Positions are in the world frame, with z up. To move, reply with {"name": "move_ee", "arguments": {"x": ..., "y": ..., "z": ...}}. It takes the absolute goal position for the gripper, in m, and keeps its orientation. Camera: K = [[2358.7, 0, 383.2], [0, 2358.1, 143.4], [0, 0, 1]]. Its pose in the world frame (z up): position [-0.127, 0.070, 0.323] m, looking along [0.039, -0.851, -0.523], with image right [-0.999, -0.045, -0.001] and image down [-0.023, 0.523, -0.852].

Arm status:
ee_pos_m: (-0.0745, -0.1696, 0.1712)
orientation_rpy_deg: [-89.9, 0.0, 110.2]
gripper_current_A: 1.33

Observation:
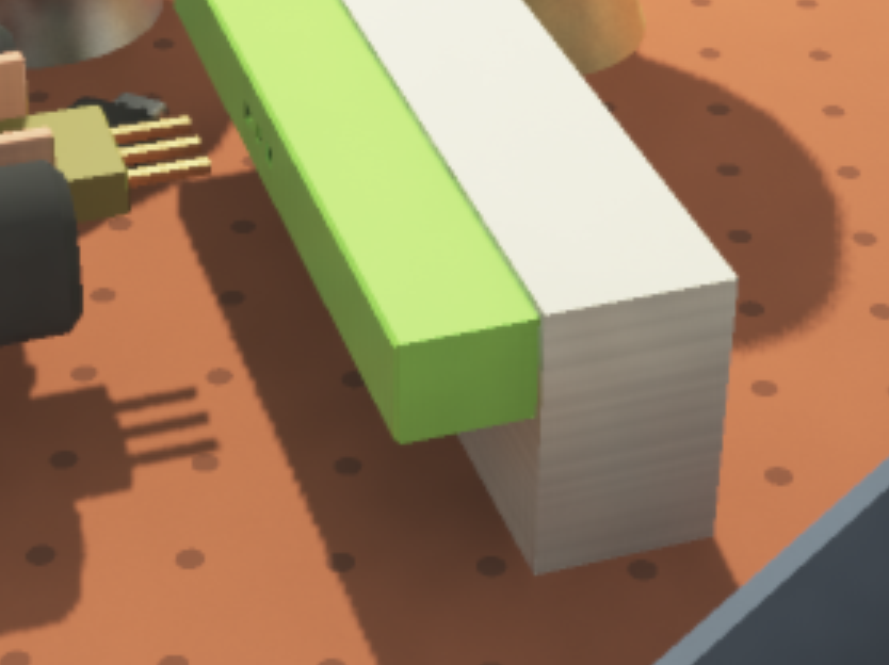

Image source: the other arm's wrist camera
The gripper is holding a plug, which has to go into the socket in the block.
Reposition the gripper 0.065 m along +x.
{"name": "move_ee", "arguments": {"x": -0.0095, "y": -0.1696, "z": 0.1712}}
